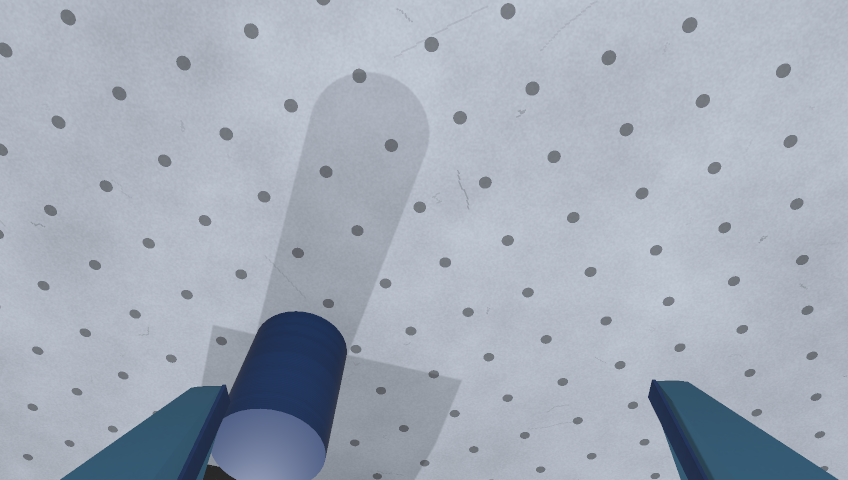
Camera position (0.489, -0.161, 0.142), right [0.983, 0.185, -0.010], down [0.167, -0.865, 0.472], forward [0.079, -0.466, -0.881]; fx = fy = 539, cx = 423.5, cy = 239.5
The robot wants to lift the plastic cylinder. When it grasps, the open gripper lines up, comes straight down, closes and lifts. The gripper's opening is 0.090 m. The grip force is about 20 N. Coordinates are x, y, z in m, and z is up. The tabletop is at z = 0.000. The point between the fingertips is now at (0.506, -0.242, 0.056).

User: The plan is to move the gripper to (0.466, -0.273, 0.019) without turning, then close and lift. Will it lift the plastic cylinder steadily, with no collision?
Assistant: Yes

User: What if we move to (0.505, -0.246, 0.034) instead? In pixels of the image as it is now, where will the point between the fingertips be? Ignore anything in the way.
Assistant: (426, 336)

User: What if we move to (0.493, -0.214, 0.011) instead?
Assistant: (406, 180)

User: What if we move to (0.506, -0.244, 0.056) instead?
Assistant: (435, 397)

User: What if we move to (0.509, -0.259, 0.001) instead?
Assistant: (432, 305)
